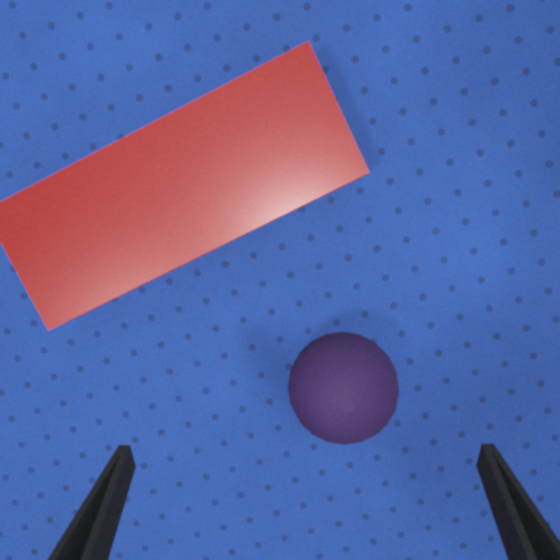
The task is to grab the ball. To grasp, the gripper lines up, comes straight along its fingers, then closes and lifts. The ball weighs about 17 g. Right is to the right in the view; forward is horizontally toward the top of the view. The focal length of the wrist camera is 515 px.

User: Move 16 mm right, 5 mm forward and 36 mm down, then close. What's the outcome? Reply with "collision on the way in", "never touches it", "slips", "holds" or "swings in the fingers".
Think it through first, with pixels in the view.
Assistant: Open fingertips: (218, 391) and (493, 389)
Their height above the table: 35 mm
Way in: clear.
The fingers overlap it by 6 mm from their tips.
They meet a corner or a slope.
That's too steep for friction to hold.
Answer: slips

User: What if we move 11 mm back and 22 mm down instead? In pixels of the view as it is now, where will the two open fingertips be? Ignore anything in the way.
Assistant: (157, 458) and (451, 457)

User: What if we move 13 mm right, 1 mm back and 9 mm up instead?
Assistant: (176, 478) and (551, 478)
